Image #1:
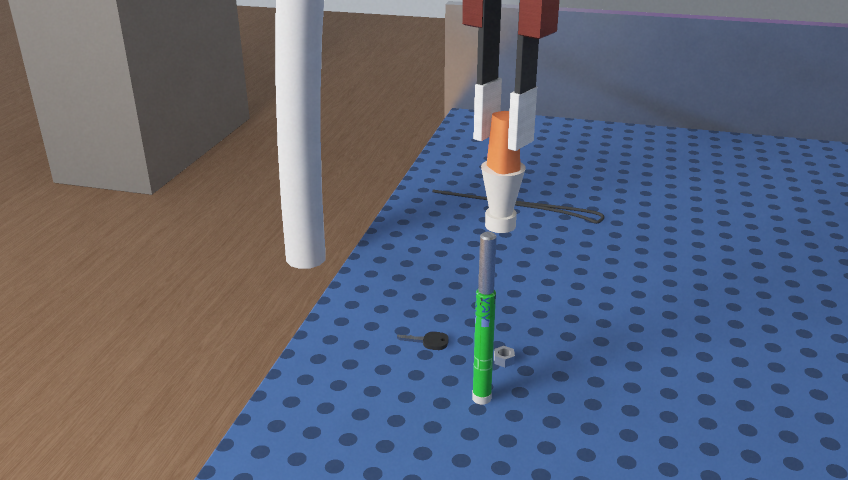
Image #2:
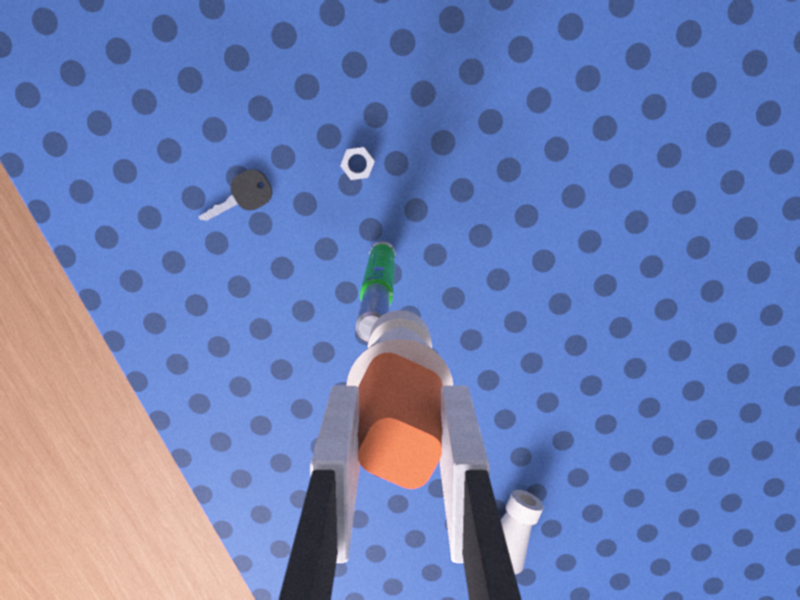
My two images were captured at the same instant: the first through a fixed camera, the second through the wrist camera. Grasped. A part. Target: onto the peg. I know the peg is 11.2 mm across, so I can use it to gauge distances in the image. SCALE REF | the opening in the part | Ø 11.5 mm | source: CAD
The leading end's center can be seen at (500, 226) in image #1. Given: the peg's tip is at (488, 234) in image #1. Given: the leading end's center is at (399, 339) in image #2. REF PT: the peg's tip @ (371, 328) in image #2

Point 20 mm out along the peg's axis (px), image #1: (489, 208)
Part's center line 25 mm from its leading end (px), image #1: (502, 192)
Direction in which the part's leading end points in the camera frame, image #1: [0.00, 0.87, 0.49]
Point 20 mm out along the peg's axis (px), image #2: (368, 346)
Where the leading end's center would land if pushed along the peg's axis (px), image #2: (399, 330)
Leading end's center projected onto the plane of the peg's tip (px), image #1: (499, 239)
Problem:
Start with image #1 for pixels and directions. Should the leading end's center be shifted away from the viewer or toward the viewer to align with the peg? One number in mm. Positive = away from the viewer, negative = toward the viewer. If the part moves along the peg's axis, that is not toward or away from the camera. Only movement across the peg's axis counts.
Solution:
6.1
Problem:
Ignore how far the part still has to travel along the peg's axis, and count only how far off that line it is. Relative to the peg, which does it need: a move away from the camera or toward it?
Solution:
away
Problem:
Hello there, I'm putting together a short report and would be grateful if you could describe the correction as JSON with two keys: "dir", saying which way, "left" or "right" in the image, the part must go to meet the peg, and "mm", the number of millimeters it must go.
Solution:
{"dir": "left", "mm": 7.9}
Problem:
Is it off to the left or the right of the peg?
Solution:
right
